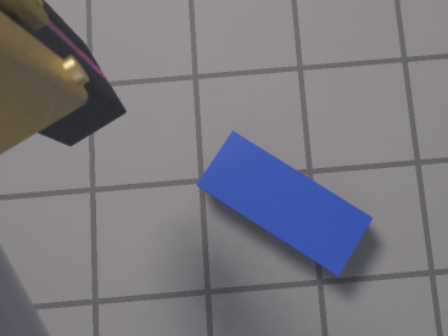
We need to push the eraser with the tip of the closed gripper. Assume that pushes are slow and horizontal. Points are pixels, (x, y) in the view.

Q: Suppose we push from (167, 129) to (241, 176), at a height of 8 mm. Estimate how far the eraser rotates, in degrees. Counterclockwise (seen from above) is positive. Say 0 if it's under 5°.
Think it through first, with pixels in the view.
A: In the view, it goes mostly right.
The center of mass is at (284, 203).
The push's line passes through the center of mass.
Pushing right, through the center of mass, slides it with almost no turn.
Answer: 0
